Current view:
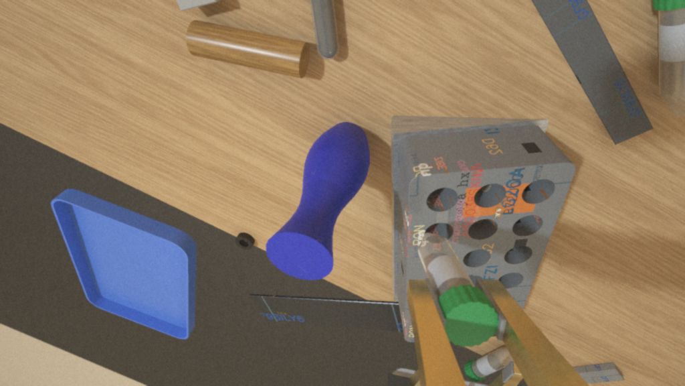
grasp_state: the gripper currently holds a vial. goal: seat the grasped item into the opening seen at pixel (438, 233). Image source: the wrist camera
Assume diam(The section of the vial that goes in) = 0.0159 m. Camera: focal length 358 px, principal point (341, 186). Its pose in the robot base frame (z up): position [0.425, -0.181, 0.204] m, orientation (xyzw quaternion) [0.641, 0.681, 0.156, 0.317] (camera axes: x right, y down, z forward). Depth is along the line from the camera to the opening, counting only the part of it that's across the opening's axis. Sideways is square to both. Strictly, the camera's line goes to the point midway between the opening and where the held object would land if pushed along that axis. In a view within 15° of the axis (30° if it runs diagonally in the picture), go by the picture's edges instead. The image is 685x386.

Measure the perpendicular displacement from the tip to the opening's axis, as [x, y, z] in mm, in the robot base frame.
[9.9, 9.7, -2.3]
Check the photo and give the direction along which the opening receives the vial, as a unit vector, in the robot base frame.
[0.02, -0.25, -0.97]
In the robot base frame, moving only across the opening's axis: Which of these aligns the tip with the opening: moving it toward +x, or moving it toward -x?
+x
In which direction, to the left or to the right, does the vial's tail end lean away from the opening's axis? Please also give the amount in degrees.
5.3° right
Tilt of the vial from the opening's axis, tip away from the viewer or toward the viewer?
away
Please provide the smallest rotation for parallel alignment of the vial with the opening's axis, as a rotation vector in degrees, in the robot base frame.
[-1, 18, -5]
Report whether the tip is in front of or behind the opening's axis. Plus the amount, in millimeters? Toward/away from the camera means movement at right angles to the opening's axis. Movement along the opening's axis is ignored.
12.7 mm in front
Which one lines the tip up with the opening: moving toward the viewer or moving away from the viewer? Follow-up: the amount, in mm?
12.7 mm away
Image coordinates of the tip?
(427, 236)
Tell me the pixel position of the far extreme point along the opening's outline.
(441, 242)
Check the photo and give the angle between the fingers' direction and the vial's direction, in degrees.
0.0
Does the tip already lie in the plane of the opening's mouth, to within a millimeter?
no
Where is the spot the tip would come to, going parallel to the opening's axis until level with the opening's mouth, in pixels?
(423, 221)
